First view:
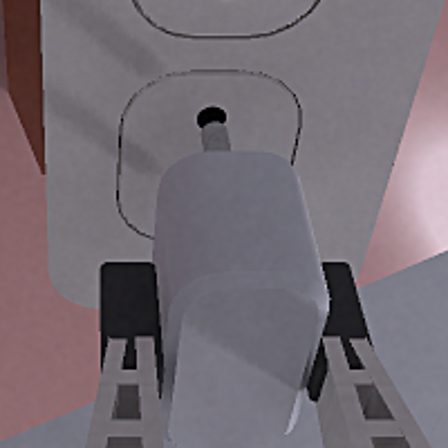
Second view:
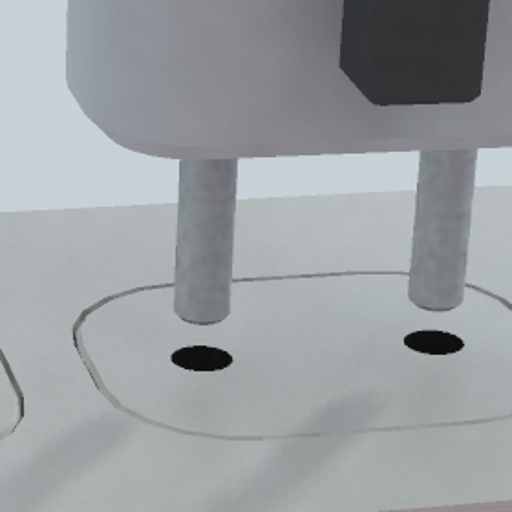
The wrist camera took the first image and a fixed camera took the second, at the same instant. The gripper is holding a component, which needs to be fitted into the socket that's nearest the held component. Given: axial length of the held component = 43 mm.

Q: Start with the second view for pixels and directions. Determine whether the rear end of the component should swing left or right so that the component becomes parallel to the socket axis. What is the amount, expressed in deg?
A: 0.6 degrees left
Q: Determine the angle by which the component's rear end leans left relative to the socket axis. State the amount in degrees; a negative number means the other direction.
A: -0.6
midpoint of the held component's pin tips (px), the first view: (207, 176)
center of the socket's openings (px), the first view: (205, 163)
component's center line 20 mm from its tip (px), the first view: (220, 261)
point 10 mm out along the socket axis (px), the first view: (211, 202)
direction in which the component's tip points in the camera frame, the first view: [0.00, -0.72, 0.69]
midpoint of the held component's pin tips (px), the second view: (319, 309)
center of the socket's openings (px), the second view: (319, 350)
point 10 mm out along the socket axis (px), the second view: (326, 230)
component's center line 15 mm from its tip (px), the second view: (332, 125)
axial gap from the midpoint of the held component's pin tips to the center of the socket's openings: 3.5 mm
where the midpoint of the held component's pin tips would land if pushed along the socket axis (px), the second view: (317, 350)
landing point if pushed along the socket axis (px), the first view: (205, 163)
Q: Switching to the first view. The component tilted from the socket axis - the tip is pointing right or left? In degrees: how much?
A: 0.4 degrees right
